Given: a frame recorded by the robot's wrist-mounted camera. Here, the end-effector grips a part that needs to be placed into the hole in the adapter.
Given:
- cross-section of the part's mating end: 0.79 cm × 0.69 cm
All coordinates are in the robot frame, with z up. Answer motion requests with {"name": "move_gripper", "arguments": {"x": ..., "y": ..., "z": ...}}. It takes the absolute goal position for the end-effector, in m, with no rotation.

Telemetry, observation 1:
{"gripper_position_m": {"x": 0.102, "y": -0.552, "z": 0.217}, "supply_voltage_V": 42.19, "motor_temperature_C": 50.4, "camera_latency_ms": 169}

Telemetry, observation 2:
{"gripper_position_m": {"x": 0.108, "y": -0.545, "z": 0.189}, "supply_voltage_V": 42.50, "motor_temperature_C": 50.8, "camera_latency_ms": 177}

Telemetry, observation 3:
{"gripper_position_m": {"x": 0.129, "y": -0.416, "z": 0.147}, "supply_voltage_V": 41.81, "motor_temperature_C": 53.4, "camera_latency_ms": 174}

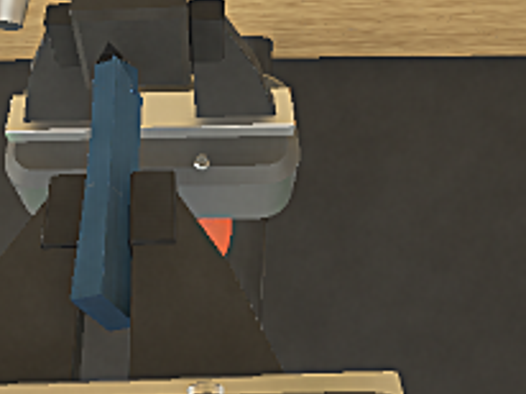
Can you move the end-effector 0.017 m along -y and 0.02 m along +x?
{"name": "move_gripper", "arguments": {"x": 0.149, "y": -0.433, "z": 0.147}}
